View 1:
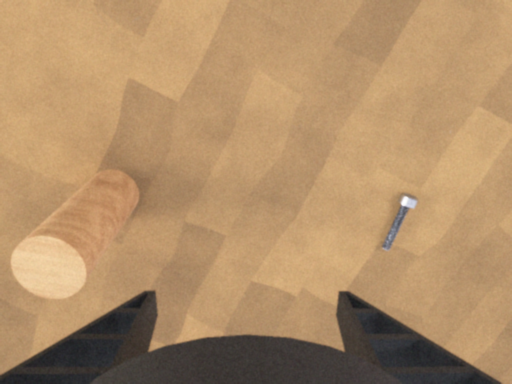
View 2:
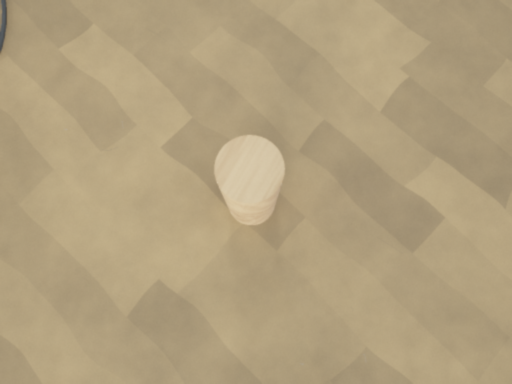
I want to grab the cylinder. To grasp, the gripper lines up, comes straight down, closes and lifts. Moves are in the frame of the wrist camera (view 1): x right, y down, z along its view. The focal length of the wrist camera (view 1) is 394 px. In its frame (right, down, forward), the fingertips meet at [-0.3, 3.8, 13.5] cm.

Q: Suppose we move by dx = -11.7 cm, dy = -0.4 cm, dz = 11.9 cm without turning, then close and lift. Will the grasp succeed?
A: Yes.

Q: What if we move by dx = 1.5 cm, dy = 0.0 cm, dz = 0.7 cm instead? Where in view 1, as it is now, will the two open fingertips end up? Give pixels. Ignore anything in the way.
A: [204, 297] and [374, 297]

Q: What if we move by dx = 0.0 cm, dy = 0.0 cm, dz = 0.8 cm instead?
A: [162, 297] and [332, 297]

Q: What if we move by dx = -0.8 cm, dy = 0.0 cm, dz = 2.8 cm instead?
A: [154, 283] and [303, 284]

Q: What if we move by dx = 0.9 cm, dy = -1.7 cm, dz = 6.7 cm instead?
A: [206, 233] and [327, 234]

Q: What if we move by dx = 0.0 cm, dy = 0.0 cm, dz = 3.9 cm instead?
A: [178, 278] and [319, 278]
